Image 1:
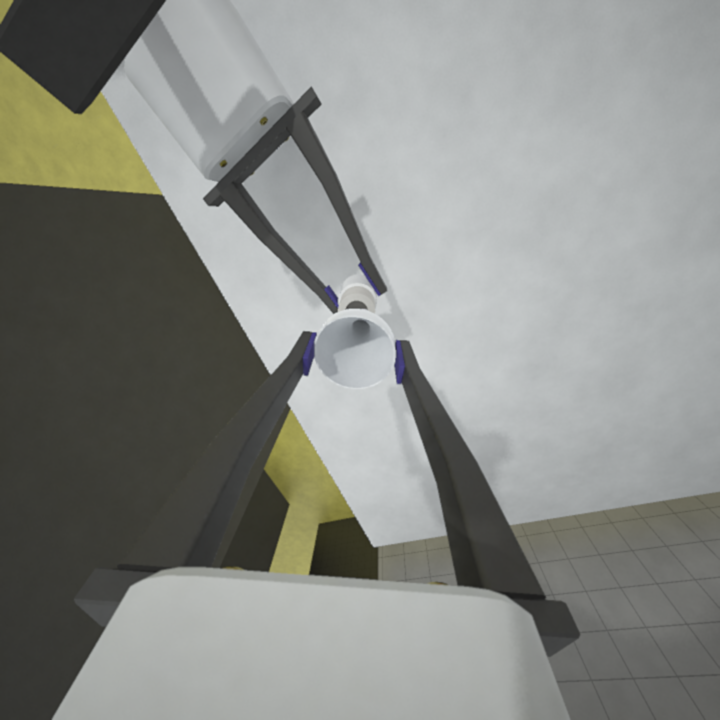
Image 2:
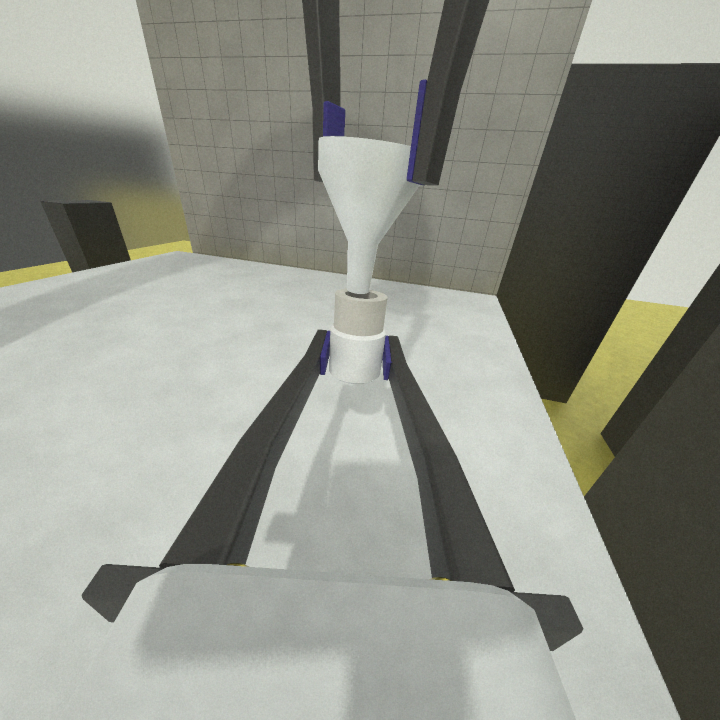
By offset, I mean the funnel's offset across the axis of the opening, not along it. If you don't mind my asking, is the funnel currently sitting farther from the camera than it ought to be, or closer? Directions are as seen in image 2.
farther
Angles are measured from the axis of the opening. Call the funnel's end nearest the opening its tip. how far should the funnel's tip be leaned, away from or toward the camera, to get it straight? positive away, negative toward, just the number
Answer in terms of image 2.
-5°
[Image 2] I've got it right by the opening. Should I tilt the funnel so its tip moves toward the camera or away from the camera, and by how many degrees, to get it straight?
Tip toward the camera, 5°
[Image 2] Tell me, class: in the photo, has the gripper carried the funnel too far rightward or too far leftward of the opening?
It has carried it too far leftward.
